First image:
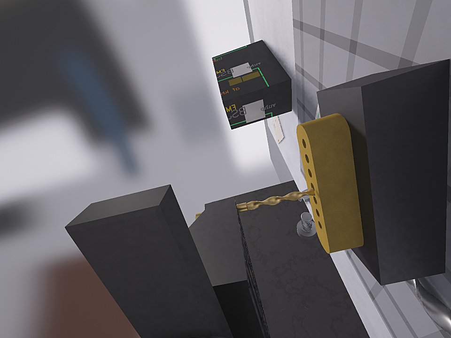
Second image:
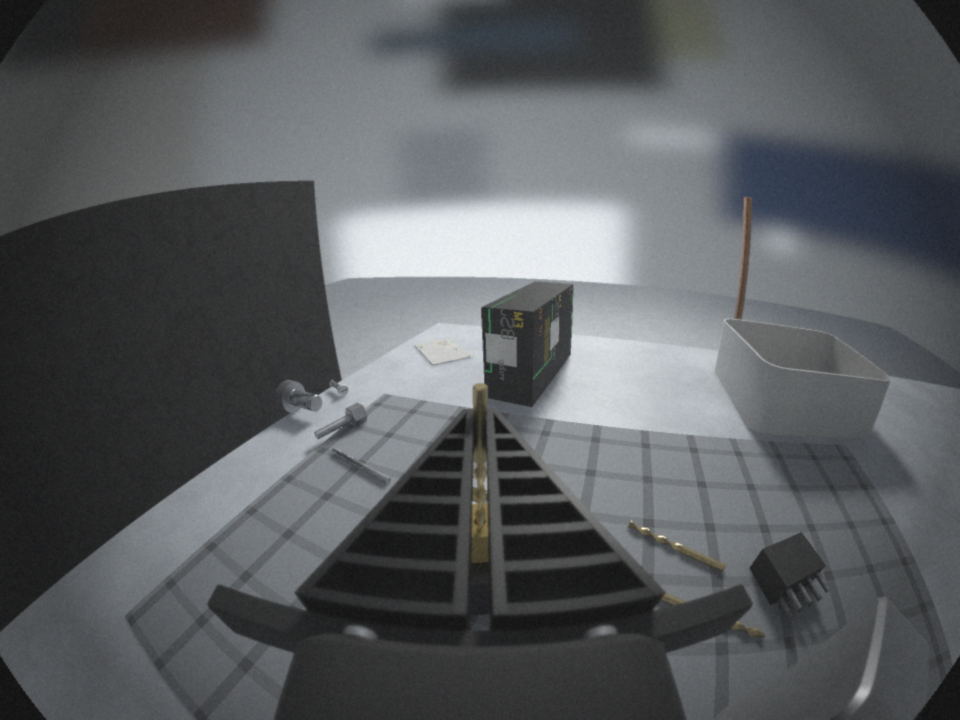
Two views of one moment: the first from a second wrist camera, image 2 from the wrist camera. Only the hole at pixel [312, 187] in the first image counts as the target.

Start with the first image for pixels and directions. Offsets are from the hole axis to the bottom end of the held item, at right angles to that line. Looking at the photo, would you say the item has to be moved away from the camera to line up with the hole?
Yes

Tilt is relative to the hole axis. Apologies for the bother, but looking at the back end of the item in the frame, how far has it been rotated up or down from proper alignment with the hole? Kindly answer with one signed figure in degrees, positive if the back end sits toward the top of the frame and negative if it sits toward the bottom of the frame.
+2°

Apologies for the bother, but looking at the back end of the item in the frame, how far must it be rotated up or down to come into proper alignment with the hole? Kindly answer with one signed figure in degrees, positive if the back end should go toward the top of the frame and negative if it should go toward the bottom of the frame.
-2°
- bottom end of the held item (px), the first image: [313, 191]
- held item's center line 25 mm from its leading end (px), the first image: [264, 202]
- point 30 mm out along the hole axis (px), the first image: [256, 201]
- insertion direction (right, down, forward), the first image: [0.95, -0.28, -0.12]
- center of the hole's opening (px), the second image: [479, 521]
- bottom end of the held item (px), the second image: [480, 527]
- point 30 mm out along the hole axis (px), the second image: [475, 465]
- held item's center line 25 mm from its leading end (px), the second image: [480, 481]
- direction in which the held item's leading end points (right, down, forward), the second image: [0.00, 0.92, 0.38]
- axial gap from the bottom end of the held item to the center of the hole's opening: 1 mm
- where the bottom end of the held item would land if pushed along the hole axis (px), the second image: [480, 529]
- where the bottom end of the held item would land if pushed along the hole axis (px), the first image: [316, 191]
